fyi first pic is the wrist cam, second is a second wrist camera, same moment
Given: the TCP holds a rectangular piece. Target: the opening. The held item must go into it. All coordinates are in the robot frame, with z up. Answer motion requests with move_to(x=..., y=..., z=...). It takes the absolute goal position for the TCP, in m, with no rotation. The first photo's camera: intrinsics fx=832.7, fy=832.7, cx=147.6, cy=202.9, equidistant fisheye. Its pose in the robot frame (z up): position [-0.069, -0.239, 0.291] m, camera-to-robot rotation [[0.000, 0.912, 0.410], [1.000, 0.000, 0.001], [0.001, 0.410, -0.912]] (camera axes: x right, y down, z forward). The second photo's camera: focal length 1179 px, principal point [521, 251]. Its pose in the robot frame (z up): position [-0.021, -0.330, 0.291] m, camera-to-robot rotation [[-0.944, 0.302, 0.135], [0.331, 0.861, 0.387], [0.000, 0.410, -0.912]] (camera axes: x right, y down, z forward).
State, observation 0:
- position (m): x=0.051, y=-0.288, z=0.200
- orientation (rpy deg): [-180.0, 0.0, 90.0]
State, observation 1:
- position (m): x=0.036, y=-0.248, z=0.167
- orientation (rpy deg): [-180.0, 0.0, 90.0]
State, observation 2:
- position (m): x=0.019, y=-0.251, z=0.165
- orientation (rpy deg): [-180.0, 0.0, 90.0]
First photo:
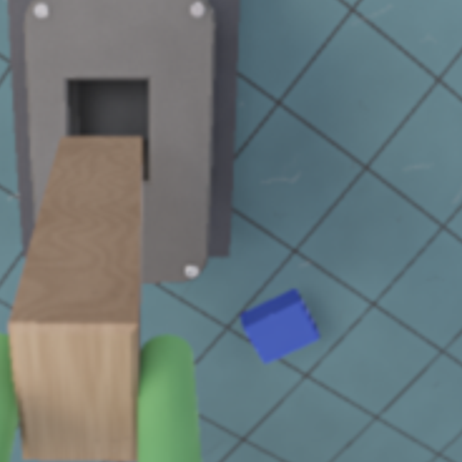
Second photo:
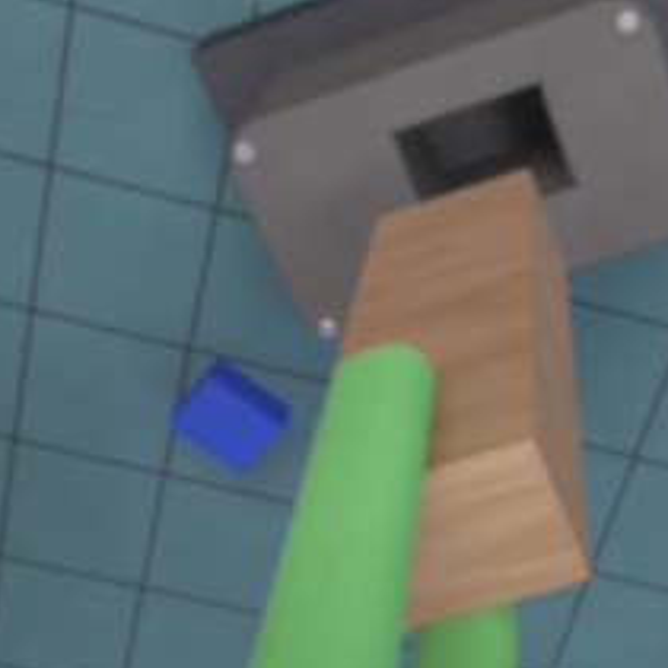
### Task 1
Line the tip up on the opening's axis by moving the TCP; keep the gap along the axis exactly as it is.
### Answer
move_to(x=0.018, y=-0.251, z=0.165)
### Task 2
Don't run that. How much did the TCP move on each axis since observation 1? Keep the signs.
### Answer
x=-0.017, y=-0.003, z=-0.002
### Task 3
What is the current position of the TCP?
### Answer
x=0.019, y=-0.251, z=0.165
